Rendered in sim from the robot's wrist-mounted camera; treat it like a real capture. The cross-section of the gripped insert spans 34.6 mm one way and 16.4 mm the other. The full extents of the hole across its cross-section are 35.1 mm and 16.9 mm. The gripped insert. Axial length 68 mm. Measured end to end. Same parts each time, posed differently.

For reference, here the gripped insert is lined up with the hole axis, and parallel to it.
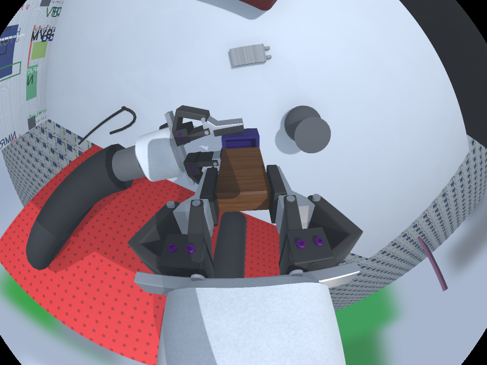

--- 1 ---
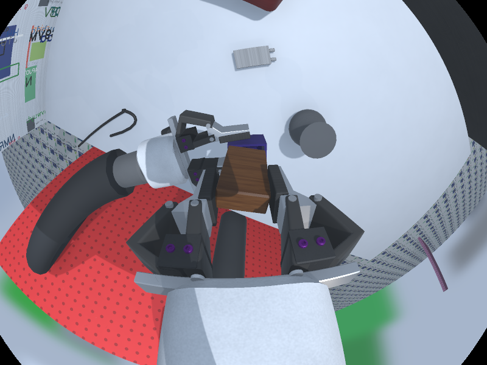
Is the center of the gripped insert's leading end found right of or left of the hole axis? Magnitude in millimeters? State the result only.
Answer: 1.5 mm left

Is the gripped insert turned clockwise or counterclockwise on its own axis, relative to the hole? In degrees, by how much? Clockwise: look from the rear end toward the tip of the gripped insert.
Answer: 10° clockwise

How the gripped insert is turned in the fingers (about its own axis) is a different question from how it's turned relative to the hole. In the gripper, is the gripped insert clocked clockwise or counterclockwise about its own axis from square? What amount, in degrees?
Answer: 10° clockwise

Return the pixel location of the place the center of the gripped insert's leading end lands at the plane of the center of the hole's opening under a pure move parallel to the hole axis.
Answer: [245, 149]

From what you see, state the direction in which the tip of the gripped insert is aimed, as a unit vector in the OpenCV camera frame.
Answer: [0.06, -0.59, 0.80]

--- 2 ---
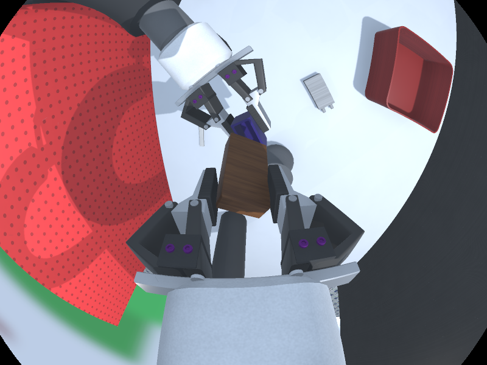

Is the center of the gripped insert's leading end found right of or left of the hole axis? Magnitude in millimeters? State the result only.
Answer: 1.4 mm left

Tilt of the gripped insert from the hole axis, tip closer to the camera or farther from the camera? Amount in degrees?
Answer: 9° closer

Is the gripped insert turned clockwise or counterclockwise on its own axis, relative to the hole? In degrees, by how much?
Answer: 38° counterclockwise

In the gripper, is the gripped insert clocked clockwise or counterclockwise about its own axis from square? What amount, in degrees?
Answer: 25° clockwise

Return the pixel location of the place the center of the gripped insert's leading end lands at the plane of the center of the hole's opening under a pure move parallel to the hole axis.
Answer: [248, 136]

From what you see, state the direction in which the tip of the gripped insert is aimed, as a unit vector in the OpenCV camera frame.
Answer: [0.05, -0.78, 0.63]

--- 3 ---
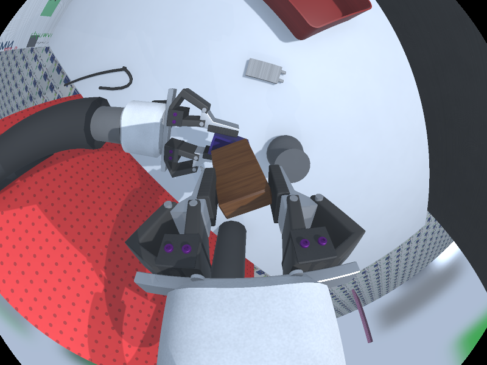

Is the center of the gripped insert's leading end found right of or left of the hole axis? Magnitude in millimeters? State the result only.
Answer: 2.1 mm right

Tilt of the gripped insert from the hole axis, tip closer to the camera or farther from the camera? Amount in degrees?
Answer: 10° closer

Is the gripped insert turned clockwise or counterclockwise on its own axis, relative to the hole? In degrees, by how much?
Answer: 39° counterclockwise

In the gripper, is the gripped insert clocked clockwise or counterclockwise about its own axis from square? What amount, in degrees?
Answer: 13° counterclockwise

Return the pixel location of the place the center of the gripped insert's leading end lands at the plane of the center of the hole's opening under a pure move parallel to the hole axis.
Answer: [231, 145]

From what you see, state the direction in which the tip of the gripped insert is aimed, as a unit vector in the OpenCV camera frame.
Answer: [-0.20, -0.67, 0.72]

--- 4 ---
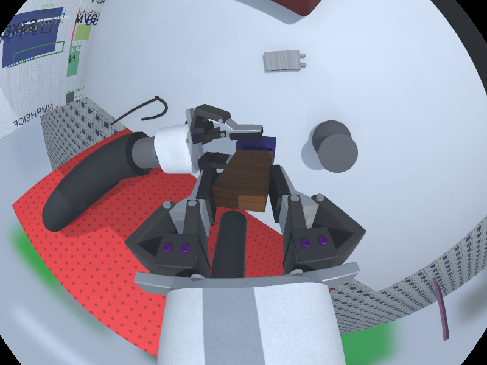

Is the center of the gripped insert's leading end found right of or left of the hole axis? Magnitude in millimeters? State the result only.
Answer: 1.5 mm right

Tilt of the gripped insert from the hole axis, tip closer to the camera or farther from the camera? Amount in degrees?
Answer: 1° farther

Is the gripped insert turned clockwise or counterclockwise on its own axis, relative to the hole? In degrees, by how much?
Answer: 3° counterclockwise

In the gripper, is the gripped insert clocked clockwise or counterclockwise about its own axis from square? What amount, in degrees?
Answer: 1° clockwise

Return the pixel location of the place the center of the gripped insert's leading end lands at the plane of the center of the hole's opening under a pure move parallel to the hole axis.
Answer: [256, 153]

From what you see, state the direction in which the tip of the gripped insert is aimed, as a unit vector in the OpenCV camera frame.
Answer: [0.22, -0.54, 0.81]

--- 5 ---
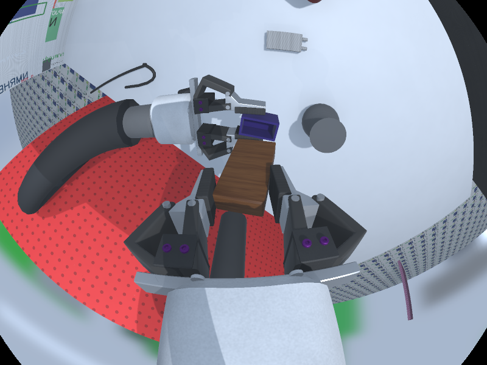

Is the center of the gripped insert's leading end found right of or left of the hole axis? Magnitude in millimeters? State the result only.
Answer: 0.6 mm left

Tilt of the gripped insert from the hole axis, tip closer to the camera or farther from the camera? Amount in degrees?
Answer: 7° closer

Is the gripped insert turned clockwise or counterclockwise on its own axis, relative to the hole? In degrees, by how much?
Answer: 11° counterclockwise

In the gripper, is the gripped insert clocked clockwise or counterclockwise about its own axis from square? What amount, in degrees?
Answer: 2° counterclockwise

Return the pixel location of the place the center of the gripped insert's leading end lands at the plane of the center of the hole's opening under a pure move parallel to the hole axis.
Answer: [257, 133]

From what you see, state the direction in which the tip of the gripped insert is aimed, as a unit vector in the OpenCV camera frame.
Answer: [0.24, -0.73, 0.64]

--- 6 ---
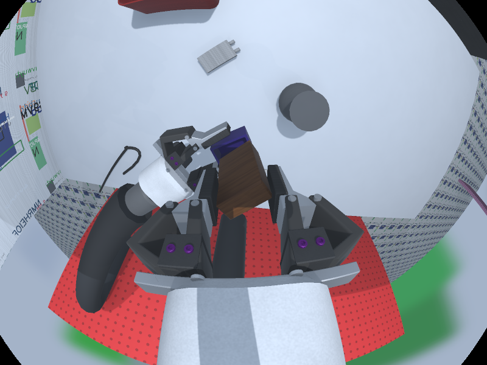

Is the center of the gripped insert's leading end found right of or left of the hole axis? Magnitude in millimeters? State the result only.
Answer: 6.5 mm right

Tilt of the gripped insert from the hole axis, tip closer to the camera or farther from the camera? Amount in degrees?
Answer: 0°

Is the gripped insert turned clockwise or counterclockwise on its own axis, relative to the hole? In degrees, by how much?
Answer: 11° counterclockwise

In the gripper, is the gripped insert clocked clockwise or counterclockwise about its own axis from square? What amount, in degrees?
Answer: 31° counterclockwise

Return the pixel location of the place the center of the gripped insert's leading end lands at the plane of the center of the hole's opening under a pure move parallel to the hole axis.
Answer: [238, 150]

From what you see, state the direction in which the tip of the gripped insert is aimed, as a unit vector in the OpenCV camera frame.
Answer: [-0.07, -0.58, 0.81]

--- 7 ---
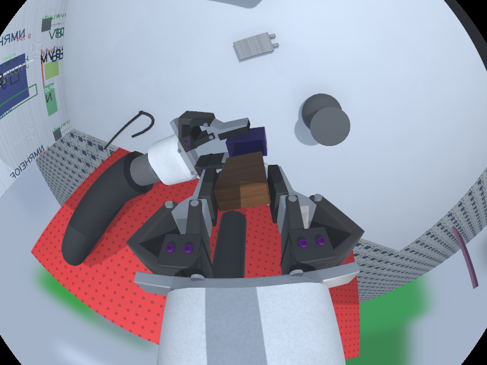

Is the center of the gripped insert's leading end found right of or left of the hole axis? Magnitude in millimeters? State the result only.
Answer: 1.3 mm right

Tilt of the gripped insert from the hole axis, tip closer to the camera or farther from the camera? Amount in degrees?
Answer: 14° farther

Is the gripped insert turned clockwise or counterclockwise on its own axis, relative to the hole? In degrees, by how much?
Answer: 2° counterclockwise

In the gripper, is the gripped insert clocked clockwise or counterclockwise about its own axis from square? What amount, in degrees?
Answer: 10° counterclockwise

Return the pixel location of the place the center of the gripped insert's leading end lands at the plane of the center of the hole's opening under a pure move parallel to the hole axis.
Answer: [246, 154]

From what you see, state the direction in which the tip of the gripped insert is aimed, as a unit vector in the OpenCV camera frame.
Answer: [0.05, -0.45, 0.89]
